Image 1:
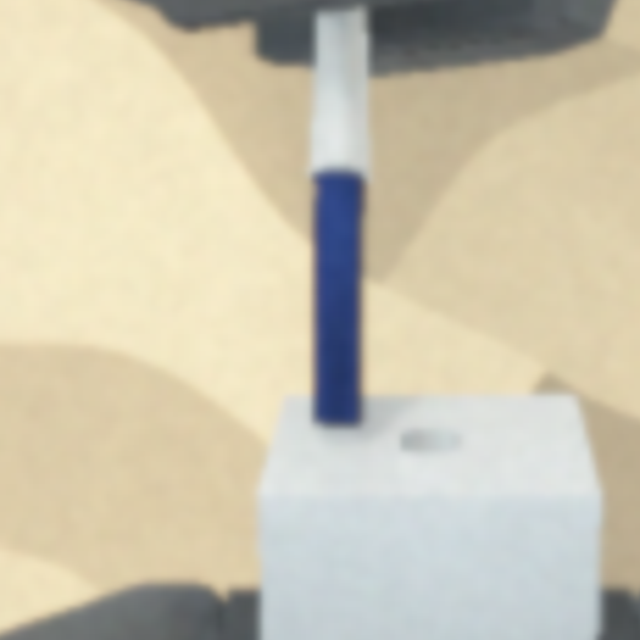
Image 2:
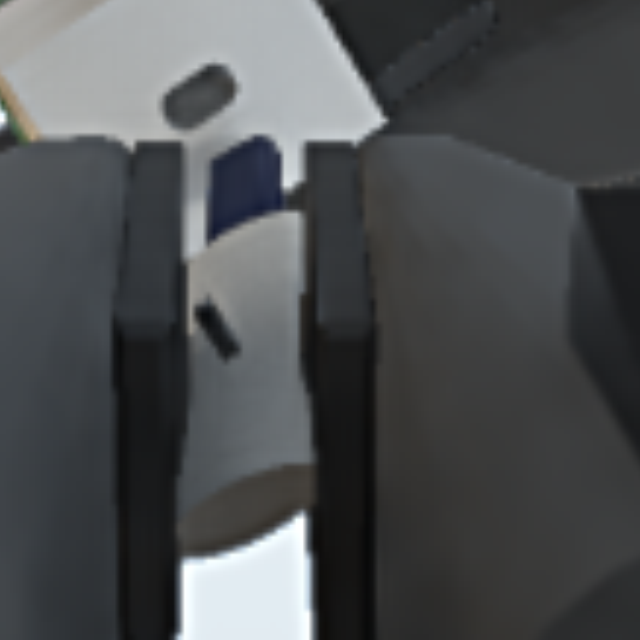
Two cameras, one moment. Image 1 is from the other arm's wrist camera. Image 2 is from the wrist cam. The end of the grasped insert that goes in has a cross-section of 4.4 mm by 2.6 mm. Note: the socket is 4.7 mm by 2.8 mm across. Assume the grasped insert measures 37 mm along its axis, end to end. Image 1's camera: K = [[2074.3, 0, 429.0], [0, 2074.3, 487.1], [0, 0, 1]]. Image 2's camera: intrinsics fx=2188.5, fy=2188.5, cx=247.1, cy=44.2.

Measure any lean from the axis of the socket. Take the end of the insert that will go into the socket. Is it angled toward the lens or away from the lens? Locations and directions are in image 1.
Toward the lens
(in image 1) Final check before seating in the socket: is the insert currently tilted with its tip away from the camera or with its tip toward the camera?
It is tilted with its tip 19° toward the camera.
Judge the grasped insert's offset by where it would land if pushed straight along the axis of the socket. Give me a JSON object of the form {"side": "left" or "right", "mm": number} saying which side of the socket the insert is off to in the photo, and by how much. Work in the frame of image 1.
{"side": "left", "mm": 4.5}
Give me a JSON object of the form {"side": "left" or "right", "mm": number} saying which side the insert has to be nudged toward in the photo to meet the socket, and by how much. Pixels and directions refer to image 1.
{"side": "right", "mm": 4.5}
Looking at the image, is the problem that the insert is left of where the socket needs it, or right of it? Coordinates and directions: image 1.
It's left of it.
